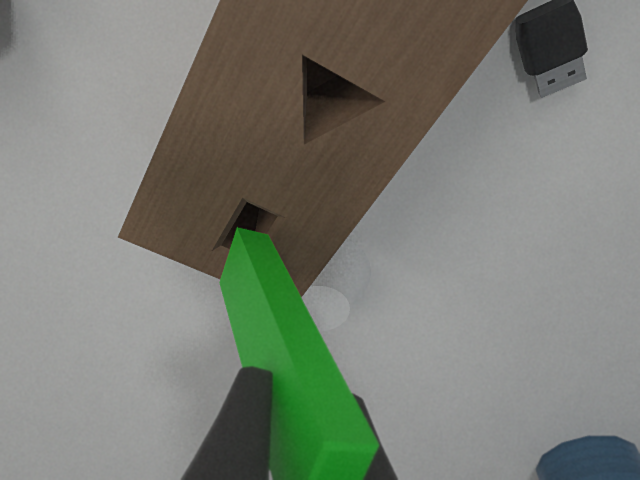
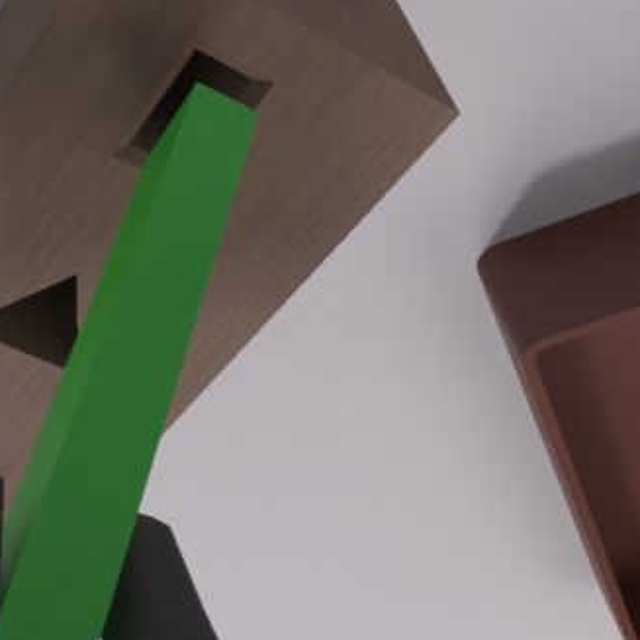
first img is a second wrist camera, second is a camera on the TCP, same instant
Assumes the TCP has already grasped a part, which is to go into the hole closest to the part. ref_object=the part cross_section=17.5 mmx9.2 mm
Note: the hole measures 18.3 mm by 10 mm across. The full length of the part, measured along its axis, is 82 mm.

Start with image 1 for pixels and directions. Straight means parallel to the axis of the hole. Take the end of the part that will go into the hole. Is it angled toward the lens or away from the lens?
Away from the lens
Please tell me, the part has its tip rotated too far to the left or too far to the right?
Too far to the left.
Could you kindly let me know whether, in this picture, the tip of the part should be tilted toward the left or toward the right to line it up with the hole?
The tip should be tilted toward the right.
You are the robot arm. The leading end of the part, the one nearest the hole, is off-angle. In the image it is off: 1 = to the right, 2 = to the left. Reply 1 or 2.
2
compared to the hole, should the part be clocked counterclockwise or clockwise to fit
clockwise
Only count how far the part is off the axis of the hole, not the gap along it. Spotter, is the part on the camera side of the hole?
No
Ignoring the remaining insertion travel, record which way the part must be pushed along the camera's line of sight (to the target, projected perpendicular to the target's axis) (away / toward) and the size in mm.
Toward, 2.4 mm
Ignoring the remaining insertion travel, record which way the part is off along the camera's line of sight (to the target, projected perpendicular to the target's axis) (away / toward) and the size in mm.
Away, 2.4 mm
